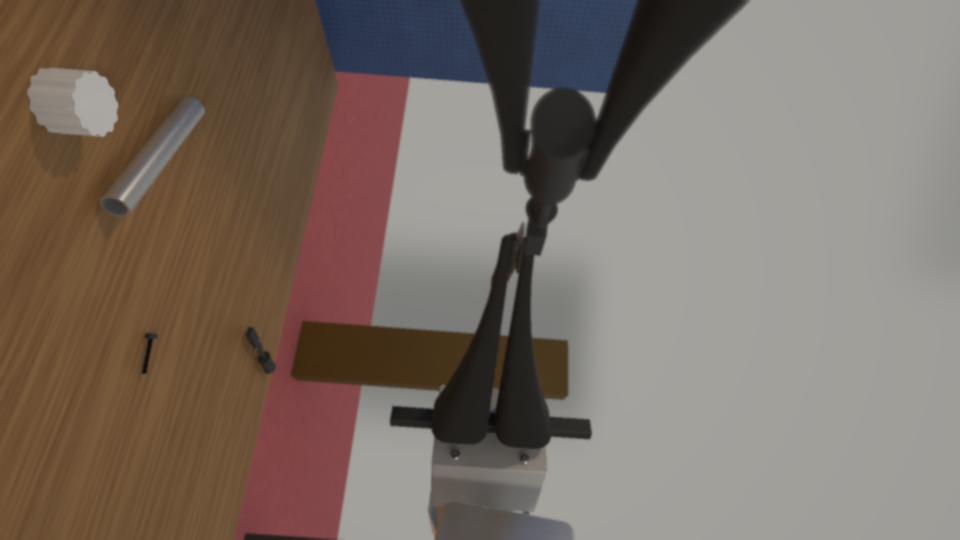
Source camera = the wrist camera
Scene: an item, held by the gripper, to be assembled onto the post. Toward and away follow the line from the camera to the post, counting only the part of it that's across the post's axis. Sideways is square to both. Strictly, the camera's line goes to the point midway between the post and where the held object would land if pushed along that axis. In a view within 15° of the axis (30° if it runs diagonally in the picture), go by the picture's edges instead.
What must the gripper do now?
Swing the item's back end 5 degrees to the right and 2 degrees toward the viewer, pivoting on its leading end. Roll it 2 degrees anticlockwise, as seen from its back end. Shift the item 5.1 mm to the left and 2.6 mm away from the viewer. Then push it straight on.

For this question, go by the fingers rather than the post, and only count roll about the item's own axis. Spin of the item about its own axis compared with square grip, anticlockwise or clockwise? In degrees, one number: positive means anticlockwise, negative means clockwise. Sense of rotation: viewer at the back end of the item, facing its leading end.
0

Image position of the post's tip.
(523, 228)

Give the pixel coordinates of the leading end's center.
(533, 241)

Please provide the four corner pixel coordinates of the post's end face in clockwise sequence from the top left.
(521, 221), (525, 221), (524, 236), (520, 235)

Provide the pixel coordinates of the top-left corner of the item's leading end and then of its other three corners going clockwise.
(526, 227), (543, 229), (540, 256), (523, 254)

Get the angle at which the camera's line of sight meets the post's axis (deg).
16

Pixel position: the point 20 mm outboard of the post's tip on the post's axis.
(530, 212)

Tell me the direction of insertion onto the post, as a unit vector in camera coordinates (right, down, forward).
[-0.04, 0.17, 0.98]

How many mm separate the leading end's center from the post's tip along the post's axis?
0.9 mm

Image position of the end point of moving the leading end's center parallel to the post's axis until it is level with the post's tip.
(533, 242)
